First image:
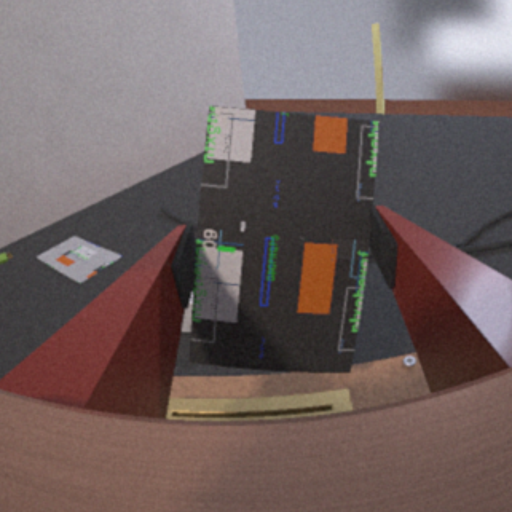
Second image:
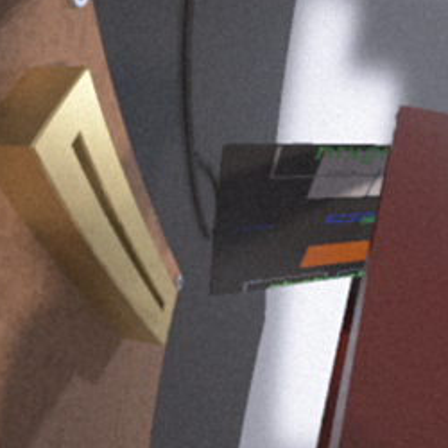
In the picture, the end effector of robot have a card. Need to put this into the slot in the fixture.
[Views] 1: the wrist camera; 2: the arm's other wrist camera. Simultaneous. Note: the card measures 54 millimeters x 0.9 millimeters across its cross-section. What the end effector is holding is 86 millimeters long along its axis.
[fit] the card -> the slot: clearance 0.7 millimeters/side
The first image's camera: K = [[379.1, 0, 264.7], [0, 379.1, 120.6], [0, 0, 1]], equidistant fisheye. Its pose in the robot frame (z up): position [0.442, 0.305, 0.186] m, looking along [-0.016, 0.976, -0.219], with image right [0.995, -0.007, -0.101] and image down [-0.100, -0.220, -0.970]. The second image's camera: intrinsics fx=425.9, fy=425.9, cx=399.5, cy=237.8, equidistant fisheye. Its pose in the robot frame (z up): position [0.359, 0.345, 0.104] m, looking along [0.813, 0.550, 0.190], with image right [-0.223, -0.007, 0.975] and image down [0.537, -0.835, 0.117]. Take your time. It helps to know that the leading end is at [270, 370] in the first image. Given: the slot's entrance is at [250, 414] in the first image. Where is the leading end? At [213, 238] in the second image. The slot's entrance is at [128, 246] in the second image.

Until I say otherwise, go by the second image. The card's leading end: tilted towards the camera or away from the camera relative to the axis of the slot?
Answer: Towards

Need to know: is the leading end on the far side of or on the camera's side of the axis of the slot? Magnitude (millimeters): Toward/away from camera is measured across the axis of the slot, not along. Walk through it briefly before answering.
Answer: The second image: leading end at [213, 238], slot at [128, 246]
The first image: leading end at [270, 370], slot at [250, 414]
Let g be the gap along the axis, d the offset away from the second image's camera, and s the offset downward in the second image
s ≈ -3.6 mm
In the second image it looks 17.4 mm out along the axis: 0.91 g + 0.42 d + 0.01 s = 17.4
In the first image it looks 9.9 mm across the axis (right is positive): 0.95 d + 0.3 s = 9.9
Solving: g = 13.8 mm, d = 11.6 mm
So: 11.6 mm to the far side

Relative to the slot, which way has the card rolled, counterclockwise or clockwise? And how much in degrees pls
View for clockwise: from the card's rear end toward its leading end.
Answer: 0°

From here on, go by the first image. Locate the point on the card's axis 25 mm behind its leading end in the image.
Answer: [277, 304]

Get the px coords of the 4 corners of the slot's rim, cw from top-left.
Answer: [172, 411], [331, 404], [332, 409], [171, 415]

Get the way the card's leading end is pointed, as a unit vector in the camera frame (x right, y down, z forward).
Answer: [-0.09, 0.99, -0.14]

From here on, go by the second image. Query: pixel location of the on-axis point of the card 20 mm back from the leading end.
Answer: [303, 230]

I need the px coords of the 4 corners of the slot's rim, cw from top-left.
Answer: [80, 134], [165, 302], [163, 311], [73, 145]

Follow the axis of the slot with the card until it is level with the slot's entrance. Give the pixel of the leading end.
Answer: [152, 230]

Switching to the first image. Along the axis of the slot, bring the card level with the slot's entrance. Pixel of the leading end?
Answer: [274, 393]

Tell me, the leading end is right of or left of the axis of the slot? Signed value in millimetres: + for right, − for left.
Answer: 9.5
